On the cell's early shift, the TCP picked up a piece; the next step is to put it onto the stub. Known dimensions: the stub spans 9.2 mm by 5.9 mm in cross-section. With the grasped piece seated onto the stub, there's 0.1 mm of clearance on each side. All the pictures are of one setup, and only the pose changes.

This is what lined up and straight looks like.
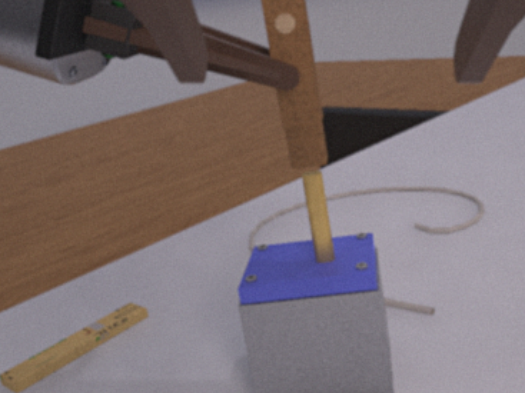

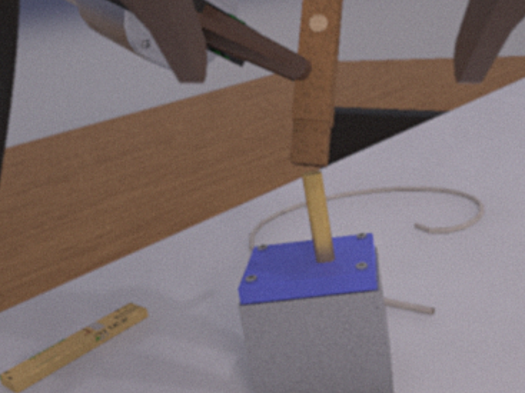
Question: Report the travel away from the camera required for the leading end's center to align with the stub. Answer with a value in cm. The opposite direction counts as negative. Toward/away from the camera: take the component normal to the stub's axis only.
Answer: 0.13

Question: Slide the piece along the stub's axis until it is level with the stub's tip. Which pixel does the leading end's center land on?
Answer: (310, 174)

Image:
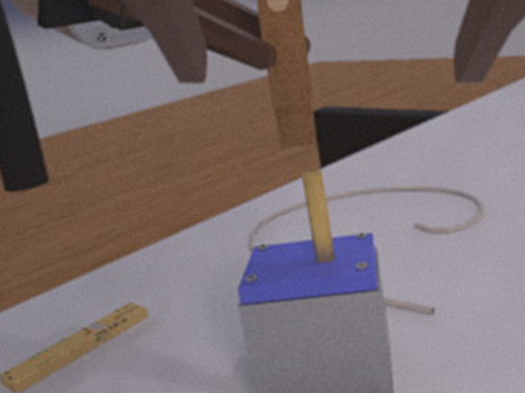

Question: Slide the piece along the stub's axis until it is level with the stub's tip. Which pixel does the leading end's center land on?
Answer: (303, 174)

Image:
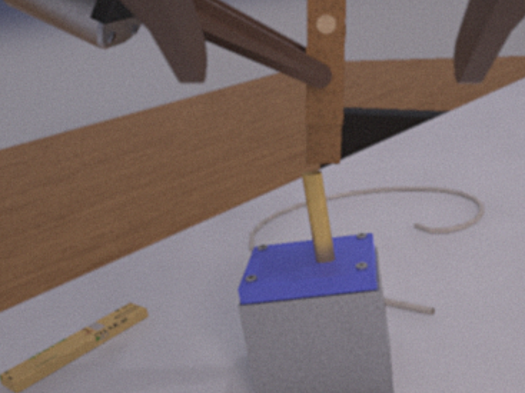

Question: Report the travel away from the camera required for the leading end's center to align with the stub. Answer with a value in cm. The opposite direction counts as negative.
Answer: -1.00

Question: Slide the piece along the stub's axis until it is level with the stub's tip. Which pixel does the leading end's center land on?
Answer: (324, 165)

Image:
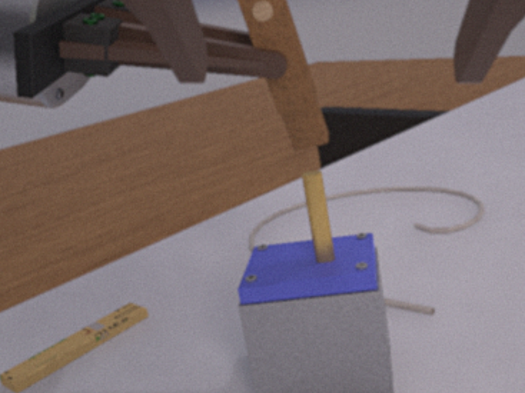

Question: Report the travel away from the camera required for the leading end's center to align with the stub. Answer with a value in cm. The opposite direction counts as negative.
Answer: -0.13

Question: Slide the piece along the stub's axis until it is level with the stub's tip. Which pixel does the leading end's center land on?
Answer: (316, 171)

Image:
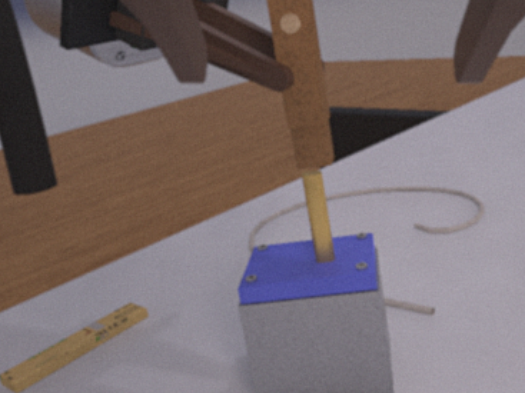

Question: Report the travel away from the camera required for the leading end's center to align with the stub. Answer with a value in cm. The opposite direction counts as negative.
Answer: 0.09

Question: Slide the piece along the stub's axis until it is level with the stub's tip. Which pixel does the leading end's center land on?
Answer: (317, 173)

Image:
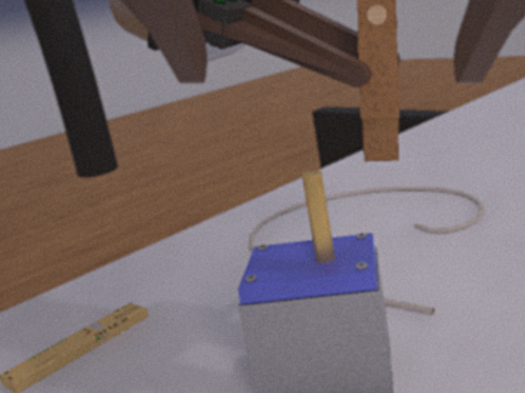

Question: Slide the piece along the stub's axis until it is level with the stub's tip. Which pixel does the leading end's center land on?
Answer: (382, 163)
